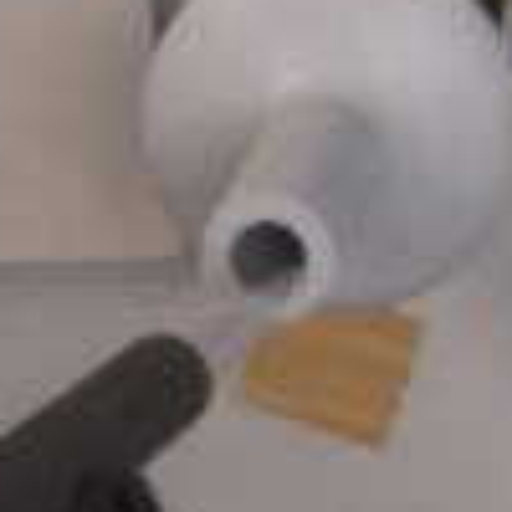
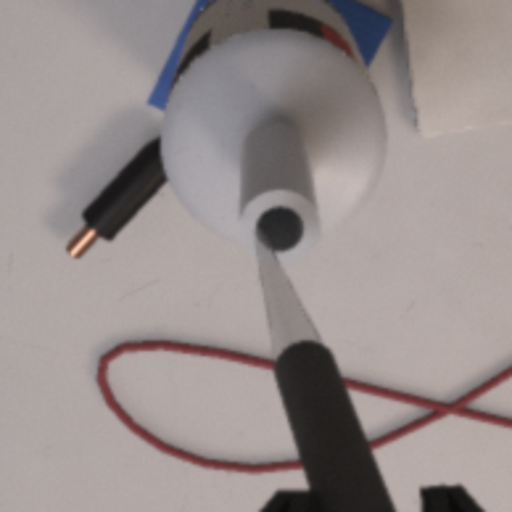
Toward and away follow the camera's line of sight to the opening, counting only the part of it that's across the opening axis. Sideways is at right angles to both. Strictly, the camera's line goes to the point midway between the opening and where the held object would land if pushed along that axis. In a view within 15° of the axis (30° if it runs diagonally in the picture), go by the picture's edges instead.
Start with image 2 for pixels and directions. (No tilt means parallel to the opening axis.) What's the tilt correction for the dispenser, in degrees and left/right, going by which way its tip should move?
8° right
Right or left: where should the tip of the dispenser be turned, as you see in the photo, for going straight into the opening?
right
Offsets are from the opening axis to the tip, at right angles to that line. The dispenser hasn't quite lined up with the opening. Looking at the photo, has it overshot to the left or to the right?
It has overshot to the left.
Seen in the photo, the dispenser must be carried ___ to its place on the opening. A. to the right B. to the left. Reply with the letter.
A
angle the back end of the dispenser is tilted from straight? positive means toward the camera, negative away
-5°
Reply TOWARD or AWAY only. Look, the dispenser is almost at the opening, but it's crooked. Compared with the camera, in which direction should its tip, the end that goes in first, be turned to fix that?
AWAY
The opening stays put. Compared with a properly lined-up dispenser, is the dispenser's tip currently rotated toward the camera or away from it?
The tip is rotated 5° toward the camera.
